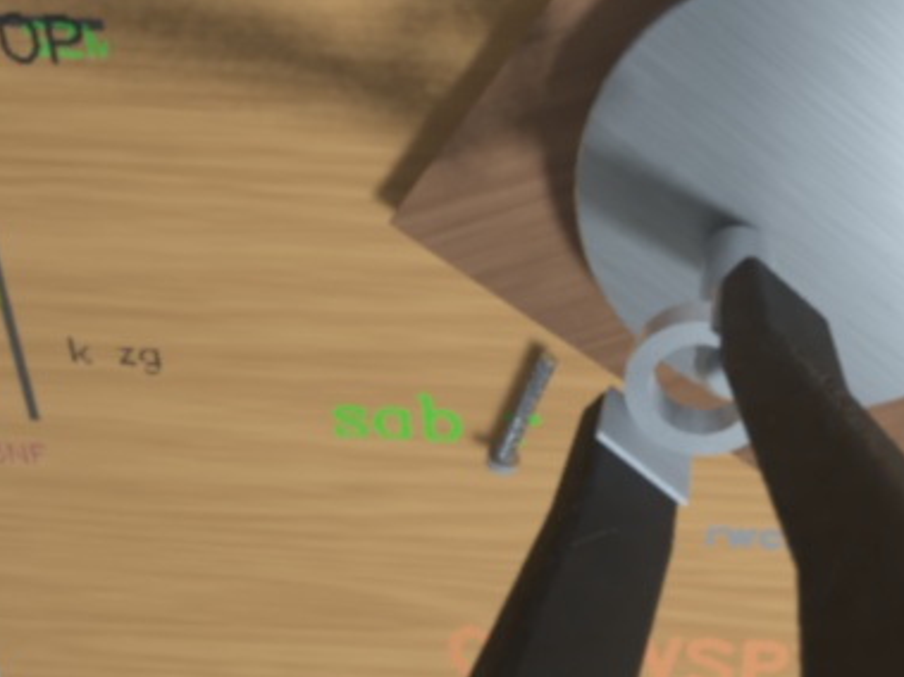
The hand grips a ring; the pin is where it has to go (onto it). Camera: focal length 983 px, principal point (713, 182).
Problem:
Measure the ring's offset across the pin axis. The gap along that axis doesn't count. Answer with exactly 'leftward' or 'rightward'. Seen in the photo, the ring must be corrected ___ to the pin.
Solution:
rightward

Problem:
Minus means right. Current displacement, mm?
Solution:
6 mm

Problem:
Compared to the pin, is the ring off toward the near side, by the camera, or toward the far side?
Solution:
Toward the near side, 5 mm.
